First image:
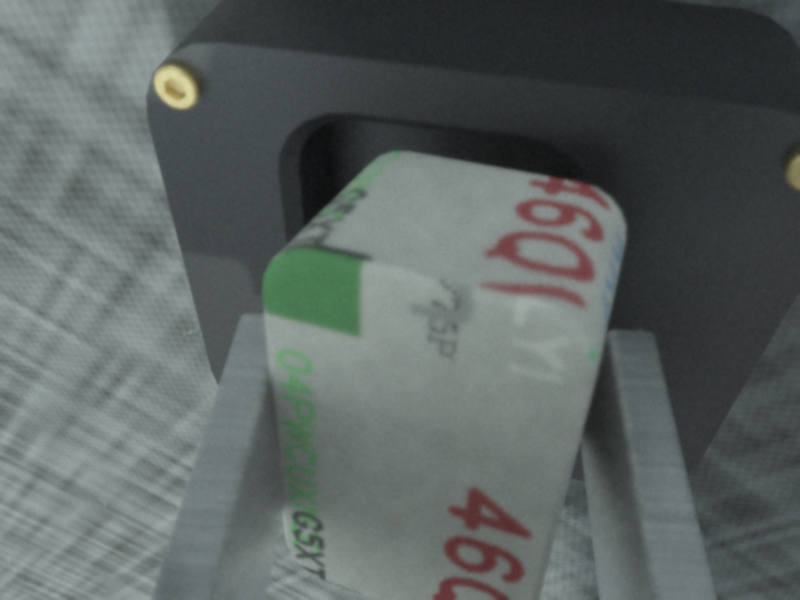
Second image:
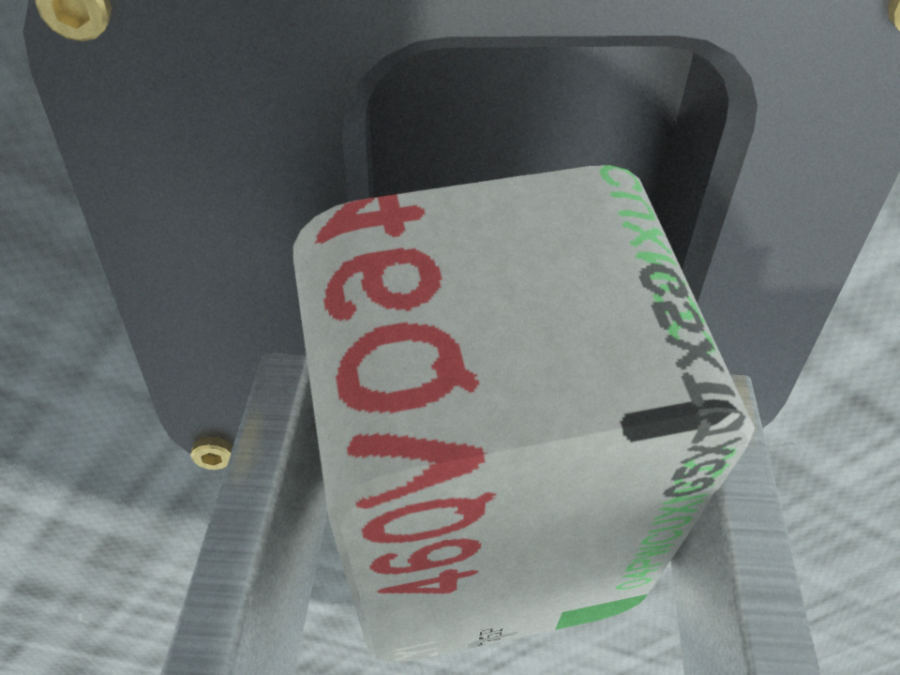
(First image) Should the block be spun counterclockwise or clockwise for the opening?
Clockwise
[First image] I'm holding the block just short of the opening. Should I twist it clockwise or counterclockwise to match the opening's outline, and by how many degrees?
Clockwise, 2 degrees.
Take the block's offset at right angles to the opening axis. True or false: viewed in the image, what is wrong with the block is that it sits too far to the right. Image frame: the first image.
True
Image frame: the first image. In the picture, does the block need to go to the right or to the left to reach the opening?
It needs to go to the left.
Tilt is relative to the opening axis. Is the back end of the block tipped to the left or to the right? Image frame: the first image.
left
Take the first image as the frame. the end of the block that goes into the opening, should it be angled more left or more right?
left
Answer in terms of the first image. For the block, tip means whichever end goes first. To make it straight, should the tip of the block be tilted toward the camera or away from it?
The tip should be tilted 9° toward the camera.
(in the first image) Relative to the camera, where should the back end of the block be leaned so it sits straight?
Away from the camera
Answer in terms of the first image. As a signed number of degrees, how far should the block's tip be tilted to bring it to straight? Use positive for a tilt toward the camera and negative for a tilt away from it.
+9°
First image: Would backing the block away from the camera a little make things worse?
No
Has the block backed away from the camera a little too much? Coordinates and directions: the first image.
No
